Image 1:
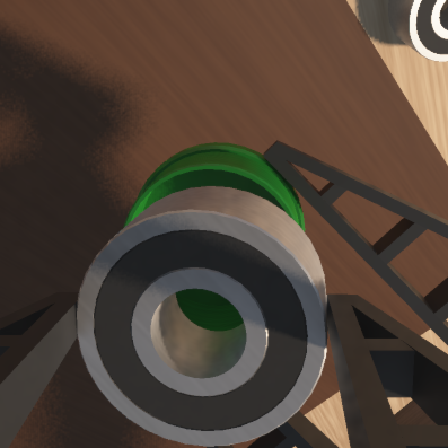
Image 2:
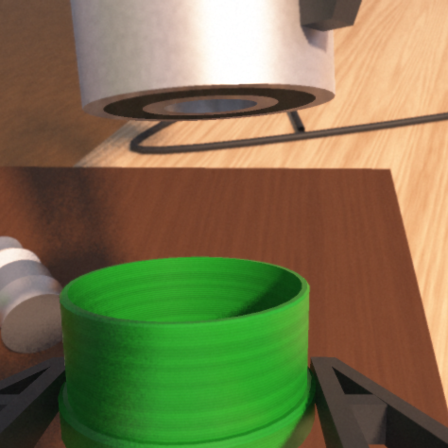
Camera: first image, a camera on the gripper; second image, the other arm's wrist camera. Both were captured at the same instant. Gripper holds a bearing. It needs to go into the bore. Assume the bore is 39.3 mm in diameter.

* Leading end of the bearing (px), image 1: (216, 292)
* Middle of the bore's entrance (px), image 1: (210, 254)
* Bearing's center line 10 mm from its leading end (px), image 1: (205, 316)
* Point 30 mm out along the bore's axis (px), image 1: (194, 308)
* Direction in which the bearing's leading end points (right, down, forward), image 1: [0.12, -0.22, 0.97]
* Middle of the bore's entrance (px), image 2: (188, 282)
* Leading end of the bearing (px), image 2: (211, 106)
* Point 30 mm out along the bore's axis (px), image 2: (183, 101)
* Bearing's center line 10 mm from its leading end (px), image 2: (206, 40)
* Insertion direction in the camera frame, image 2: [0.00, 0.98, 0.21]
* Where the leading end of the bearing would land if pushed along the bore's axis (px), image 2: (213, 283)
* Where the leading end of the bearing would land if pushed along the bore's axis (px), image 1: (227, 243)

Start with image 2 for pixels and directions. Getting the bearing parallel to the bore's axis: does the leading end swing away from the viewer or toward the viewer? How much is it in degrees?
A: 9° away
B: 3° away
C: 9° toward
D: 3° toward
B

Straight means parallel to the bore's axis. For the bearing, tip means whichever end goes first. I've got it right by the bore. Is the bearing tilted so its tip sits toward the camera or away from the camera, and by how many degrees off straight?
Tip toward the camera, 3°

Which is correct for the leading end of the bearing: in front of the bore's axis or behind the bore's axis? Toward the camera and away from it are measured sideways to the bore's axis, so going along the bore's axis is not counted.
In front

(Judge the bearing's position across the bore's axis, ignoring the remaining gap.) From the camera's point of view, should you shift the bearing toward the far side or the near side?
The far side

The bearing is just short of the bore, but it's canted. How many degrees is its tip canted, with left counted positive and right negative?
-3°

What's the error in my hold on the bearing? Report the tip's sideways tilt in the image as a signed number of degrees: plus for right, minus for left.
3°

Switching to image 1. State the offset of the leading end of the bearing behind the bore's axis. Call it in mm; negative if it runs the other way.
-3.5

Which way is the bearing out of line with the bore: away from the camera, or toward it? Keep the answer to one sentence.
It is out of line toward the camera.
